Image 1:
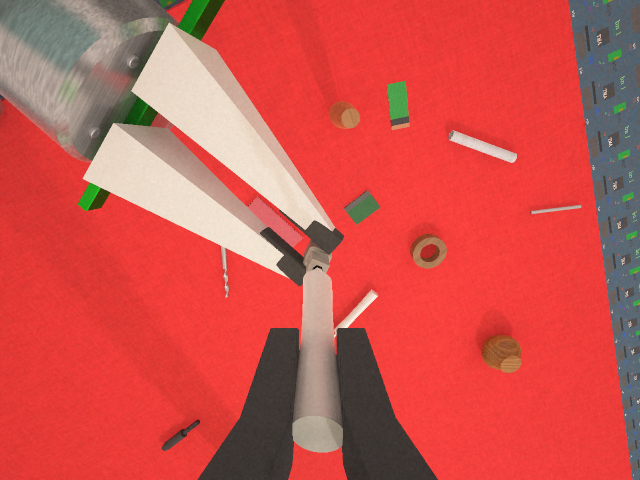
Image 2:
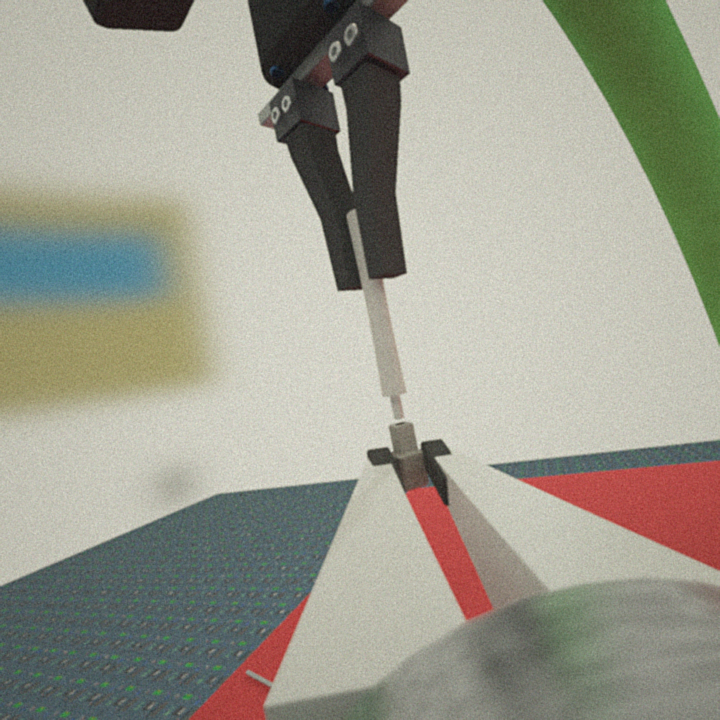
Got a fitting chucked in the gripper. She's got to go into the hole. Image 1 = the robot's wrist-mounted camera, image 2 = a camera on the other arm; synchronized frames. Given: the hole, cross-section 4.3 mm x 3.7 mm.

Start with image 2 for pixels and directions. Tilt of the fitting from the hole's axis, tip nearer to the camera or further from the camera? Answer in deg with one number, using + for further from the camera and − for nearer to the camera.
0
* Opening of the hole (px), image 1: (317, 270)
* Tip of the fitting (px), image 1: (317, 271)
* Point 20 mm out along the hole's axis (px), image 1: (317, 292)
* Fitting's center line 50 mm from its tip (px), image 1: (317, 346)
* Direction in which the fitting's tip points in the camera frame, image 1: [0.00, -0.33, 0.94]
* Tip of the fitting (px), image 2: (399, 418)
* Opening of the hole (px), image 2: (400, 423)
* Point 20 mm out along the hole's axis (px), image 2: (390, 371)
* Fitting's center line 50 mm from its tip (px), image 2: (373, 288)
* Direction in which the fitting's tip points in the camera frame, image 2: [0.19, 0.98, 0.01]
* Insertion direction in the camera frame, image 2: [0.19, 0.98, 0.01]
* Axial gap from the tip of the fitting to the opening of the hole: 2 mm
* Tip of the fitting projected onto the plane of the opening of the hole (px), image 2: (400, 423)
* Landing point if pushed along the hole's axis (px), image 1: (317, 269)
